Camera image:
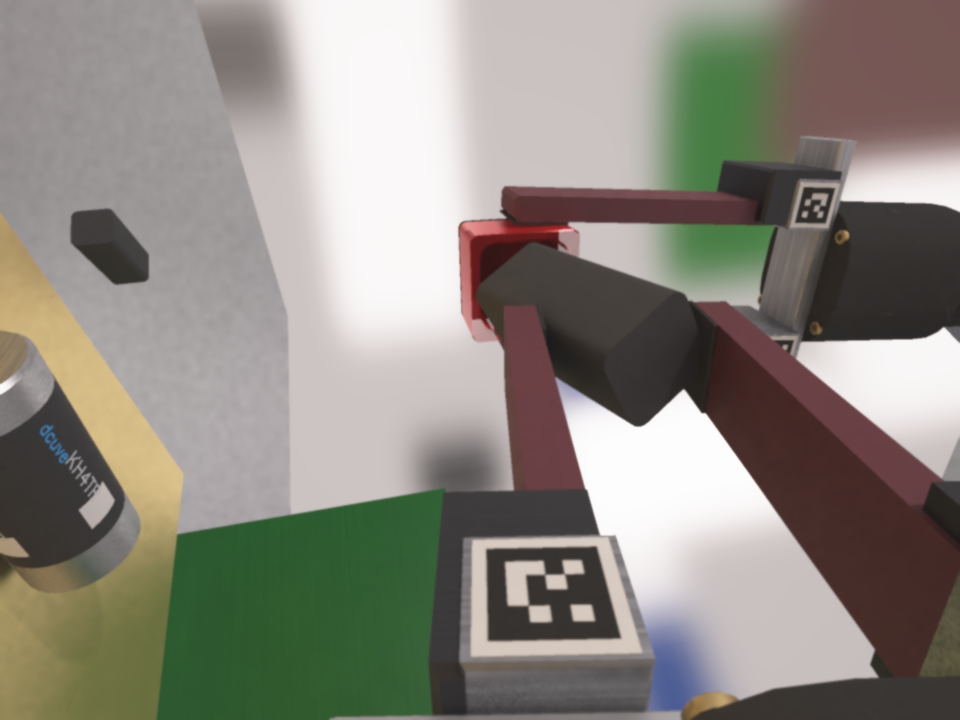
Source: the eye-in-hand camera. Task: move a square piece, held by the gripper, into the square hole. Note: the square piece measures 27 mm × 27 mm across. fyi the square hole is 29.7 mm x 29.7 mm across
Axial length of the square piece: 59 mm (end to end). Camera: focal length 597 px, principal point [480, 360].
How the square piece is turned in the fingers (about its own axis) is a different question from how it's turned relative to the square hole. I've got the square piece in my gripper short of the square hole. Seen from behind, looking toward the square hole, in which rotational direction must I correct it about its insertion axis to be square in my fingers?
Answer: Clockwise
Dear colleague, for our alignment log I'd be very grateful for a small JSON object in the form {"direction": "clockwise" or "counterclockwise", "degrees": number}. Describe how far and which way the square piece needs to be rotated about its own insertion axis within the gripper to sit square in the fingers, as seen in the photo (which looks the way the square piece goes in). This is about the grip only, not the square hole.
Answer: {"direction": "clockwise", "degrees": 30}
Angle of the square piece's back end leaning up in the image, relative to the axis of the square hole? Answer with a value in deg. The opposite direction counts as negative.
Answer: 0
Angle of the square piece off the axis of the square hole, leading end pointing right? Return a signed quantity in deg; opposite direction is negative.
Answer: -19
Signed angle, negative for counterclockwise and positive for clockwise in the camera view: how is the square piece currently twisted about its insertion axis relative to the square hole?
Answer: -30°
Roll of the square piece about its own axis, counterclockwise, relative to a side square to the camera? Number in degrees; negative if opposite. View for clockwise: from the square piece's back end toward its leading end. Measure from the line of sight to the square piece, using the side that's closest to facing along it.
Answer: -29
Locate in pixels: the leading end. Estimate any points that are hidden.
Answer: [522, 296]
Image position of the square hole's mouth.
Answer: [525, 287]
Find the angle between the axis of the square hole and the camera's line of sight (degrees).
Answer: 22
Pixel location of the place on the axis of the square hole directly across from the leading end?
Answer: [531, 294]
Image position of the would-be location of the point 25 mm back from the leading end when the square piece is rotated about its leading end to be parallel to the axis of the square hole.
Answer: [545, 323]
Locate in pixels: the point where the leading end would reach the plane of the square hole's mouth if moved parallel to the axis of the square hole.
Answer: [517, 289]
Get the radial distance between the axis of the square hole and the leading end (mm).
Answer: 3
